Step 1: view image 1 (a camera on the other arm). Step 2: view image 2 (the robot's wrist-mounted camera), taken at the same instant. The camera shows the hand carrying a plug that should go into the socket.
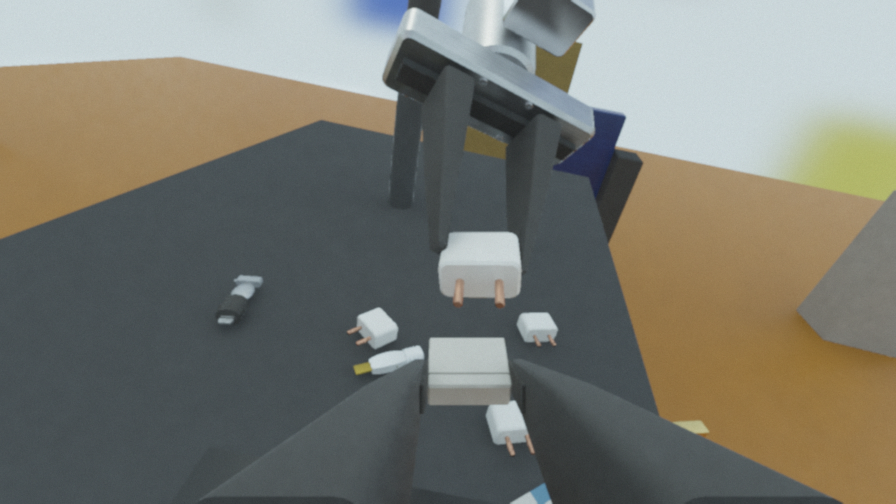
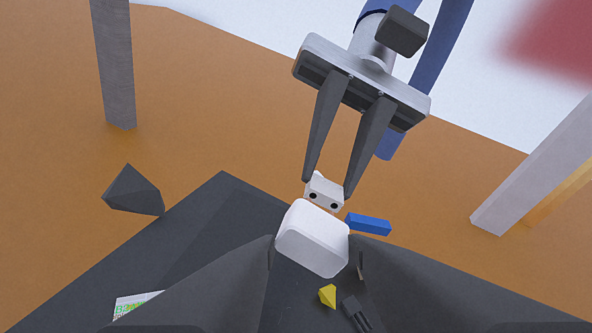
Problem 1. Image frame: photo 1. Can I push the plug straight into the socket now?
No. Tilt the plug's back end 5° left, pivoting on its tip. Turn it 3° counterclockwise, as seen from its back end. Shift the plug 6.6 mm left and 6.6 mm to the far side. Then push it straight in.
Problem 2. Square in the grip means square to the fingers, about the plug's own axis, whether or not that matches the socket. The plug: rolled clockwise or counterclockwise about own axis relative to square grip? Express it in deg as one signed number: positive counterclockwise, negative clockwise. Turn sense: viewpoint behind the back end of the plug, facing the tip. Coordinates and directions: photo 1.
-30
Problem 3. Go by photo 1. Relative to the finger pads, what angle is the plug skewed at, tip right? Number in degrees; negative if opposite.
-12
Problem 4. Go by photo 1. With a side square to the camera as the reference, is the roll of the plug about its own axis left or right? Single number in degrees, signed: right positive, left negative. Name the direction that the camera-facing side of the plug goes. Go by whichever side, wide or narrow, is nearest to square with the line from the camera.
-2
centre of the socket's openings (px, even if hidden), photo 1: (466, 347)
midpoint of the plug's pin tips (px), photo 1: (478, 305)
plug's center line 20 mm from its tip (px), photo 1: (479, 277)
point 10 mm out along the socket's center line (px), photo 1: (465, 329)
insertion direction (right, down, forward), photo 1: [0.00, 0.55, -0.84]
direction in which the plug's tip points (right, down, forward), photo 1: [-0.09, 0.56, -0.82]
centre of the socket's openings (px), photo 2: (323, 200)
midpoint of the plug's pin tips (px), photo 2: (320, 206)
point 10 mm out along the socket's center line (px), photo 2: (323, 209)
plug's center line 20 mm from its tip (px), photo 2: (316, 224)
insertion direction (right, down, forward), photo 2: [0.14, -0.50, 0.86]
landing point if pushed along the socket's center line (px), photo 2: (321, 191)
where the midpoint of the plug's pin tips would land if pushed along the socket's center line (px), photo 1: (481, 334)
